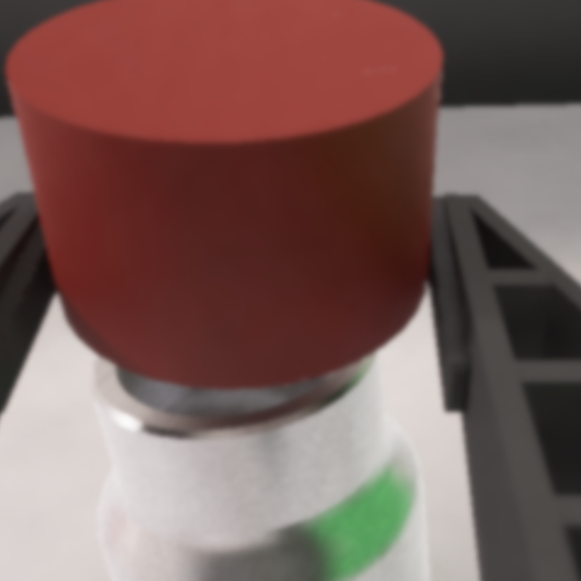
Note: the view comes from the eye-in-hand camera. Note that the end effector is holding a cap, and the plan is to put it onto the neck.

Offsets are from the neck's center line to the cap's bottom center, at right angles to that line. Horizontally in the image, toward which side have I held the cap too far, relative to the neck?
The right.
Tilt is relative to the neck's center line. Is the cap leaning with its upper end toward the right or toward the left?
Its upper end is leaning toward the right.
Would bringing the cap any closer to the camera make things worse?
Yes
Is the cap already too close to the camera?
Yes
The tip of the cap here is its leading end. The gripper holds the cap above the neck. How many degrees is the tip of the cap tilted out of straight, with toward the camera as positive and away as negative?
-6°
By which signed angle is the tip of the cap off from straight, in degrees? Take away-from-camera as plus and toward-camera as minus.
+6°
